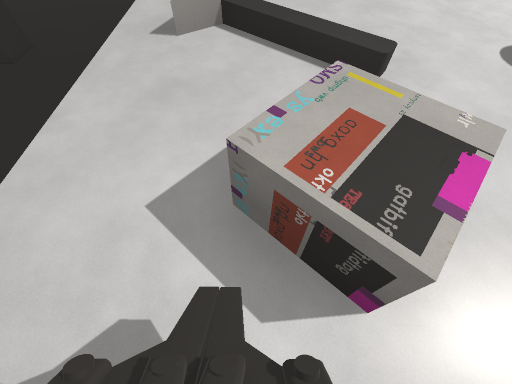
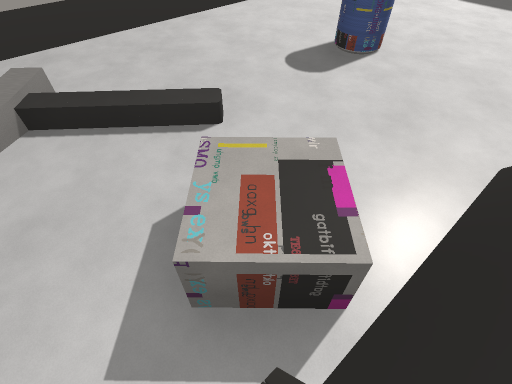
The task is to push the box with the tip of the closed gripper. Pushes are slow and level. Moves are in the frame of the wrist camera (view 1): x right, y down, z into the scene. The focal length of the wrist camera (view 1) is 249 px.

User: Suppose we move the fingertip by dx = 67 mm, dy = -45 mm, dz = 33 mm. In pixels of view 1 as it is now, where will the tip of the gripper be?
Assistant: (375, 185)

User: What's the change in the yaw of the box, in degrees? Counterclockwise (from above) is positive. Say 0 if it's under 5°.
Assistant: 19

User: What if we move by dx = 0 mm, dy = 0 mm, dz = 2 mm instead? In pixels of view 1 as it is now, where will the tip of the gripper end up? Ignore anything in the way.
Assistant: (220, 316)

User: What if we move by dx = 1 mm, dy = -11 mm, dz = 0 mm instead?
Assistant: (223, 284)

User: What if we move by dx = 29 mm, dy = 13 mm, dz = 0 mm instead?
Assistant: (308, 359)

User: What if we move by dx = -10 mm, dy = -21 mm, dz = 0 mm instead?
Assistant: (187, 255)

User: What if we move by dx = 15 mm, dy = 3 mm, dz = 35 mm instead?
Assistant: (263, 287)

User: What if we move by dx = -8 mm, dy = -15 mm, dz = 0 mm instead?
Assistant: (194, 274)
